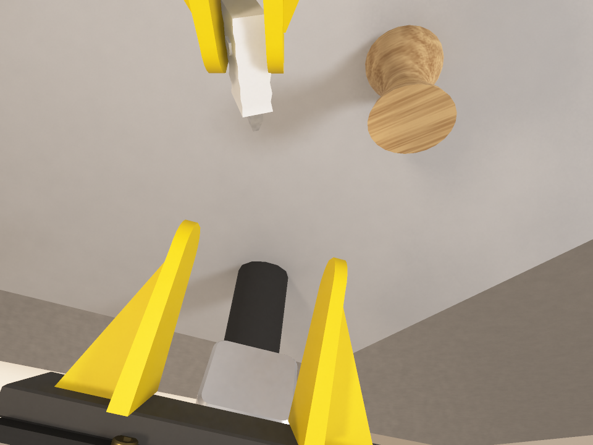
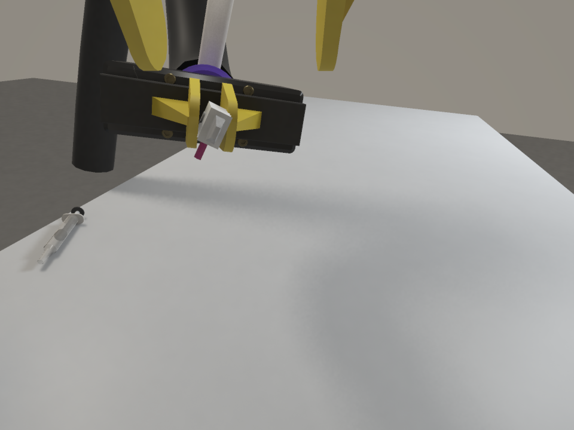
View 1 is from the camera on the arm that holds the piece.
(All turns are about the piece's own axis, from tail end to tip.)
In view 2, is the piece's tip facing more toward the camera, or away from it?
Toward
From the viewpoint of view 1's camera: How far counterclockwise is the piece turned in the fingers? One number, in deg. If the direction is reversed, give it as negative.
19
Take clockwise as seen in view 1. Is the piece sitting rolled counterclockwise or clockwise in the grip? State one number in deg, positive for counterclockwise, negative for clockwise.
19
